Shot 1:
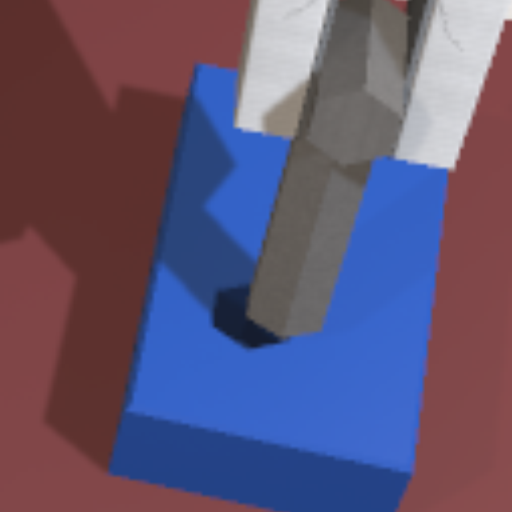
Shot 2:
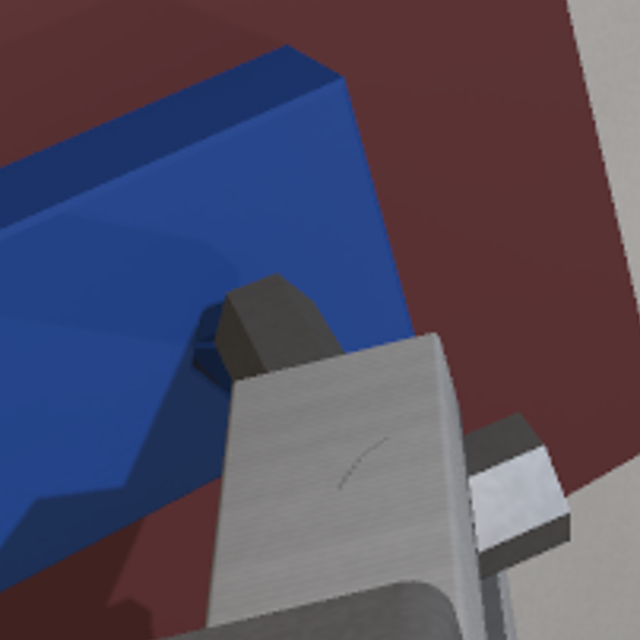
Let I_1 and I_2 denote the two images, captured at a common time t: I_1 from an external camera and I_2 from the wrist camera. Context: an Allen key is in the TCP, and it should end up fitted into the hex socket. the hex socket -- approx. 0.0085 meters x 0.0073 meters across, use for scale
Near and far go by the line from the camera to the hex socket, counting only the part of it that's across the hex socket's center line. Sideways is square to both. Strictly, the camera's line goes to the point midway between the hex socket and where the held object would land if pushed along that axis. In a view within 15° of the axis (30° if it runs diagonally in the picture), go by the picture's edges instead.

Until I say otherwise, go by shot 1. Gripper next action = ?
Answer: Swing the Allen key's tail end 10 degrees towards the camera, pivoting on its tip. Move the Allen key 2.8 mm left and 1.1 mm away from the camera. Then guide it straight in.
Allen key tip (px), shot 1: (283, 313)
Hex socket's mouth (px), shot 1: (252, 314)
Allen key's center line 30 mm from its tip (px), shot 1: (357, 62)
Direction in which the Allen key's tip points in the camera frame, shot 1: [-0.07, 0.72, 0.69]
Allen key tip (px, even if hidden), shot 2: (263, 319)
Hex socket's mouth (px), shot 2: (242, 343)
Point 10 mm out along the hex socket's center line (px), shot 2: (295, 395)
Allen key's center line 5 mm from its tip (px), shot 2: (279, 349)
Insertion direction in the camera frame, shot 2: [-0.45, -0.15, 0.88]
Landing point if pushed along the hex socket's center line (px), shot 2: (248, 306)
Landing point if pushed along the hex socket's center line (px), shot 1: (278, 330)
